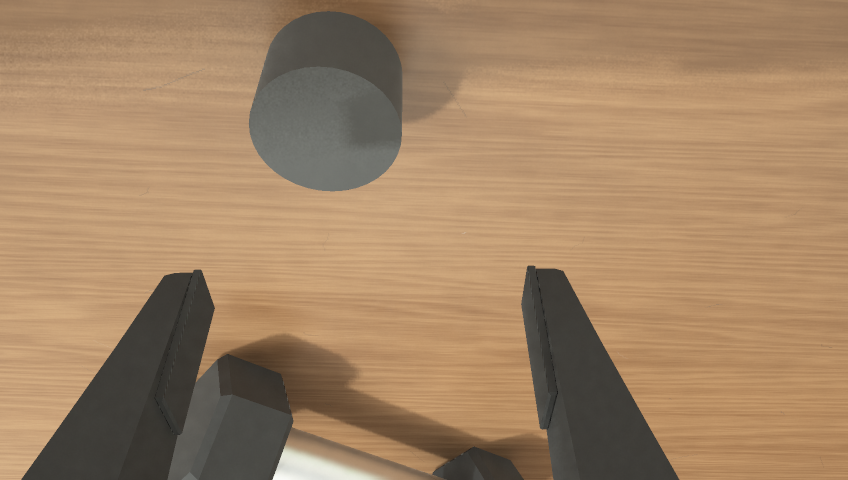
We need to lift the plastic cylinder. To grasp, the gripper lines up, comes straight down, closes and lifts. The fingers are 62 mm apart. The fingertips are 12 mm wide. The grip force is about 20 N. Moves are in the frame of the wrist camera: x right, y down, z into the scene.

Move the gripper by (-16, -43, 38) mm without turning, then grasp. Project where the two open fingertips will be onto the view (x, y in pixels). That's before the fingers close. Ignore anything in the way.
(194, 107) and (439, 105)

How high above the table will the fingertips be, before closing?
15 mm

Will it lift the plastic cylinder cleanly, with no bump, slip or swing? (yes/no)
yes
